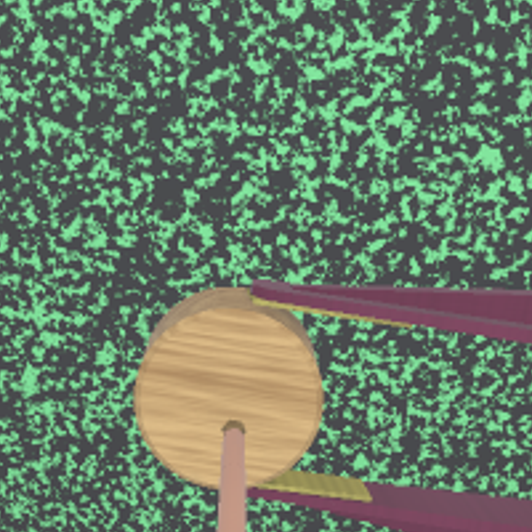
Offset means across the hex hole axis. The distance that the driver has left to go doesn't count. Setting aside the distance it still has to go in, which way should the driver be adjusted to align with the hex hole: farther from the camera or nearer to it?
Farther
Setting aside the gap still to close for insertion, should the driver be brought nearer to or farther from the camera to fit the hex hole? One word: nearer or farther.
farther
